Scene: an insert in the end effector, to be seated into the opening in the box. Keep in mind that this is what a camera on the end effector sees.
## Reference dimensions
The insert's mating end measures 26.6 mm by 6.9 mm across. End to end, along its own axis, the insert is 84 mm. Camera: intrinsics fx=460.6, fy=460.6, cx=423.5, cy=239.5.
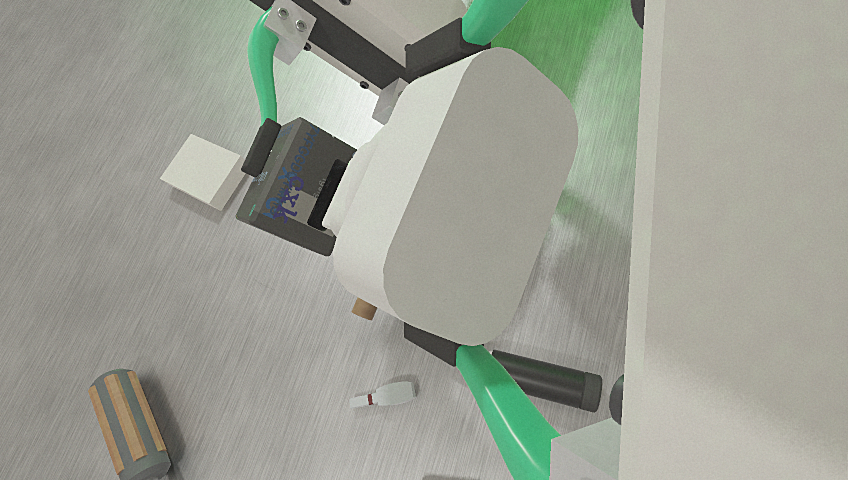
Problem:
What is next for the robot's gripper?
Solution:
It's lined up and straight, so push it straight in.
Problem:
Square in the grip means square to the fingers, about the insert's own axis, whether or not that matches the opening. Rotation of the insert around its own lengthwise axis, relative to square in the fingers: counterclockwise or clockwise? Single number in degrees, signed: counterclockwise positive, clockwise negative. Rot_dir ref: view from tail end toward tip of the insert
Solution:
-26
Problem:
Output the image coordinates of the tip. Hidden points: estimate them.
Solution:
(344, 195)
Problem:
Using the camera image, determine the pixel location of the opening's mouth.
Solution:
(330, 195)
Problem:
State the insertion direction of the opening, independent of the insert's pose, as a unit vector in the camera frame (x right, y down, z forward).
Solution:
[-0.50, -0.09, 0.86]
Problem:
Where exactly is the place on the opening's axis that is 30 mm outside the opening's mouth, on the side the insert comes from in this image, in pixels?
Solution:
(360, 196)
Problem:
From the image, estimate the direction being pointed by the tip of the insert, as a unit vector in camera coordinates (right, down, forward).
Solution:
[-0.50, -0.09, 0.86]
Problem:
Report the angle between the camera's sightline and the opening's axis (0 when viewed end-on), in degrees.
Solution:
19°
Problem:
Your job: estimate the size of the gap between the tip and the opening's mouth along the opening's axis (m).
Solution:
0.0144 m
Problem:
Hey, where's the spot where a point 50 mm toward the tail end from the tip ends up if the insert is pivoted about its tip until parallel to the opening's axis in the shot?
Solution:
(411, 197)
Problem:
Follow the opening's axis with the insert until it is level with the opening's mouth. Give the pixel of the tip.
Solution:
(330, 194)
